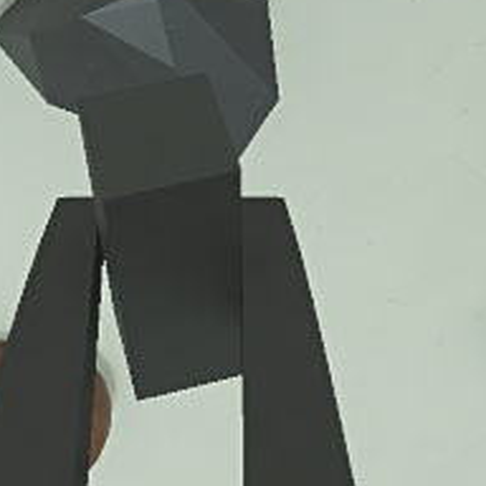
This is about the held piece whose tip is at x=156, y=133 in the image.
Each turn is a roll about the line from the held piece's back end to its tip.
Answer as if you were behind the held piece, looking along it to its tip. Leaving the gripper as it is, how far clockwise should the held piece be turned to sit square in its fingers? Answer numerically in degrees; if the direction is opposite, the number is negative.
-15
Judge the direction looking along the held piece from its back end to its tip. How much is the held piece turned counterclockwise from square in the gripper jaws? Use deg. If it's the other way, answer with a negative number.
-15
